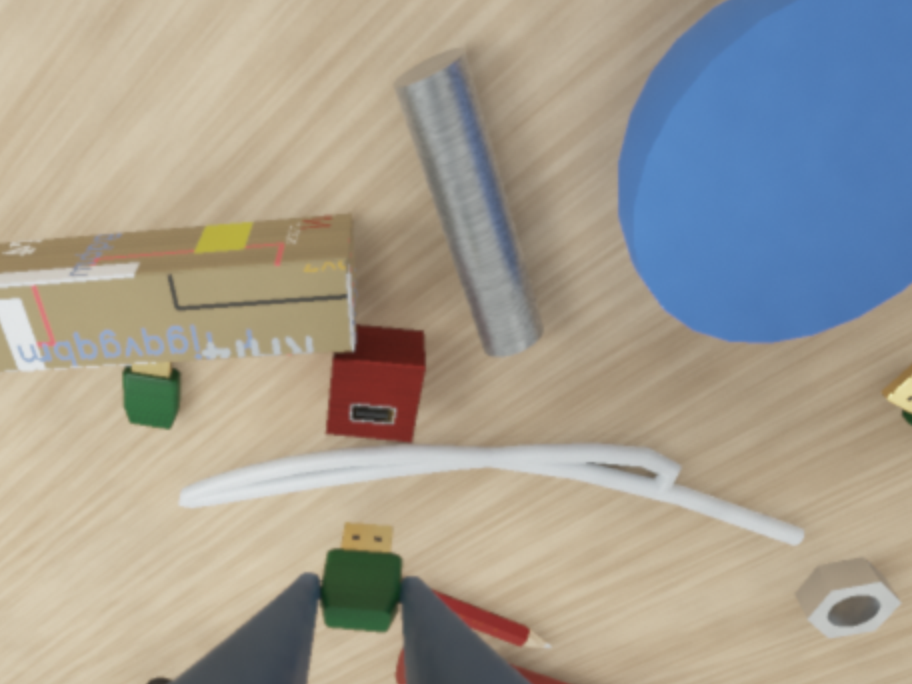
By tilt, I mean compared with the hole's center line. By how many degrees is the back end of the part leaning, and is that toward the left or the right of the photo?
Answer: 4°, toward the left.
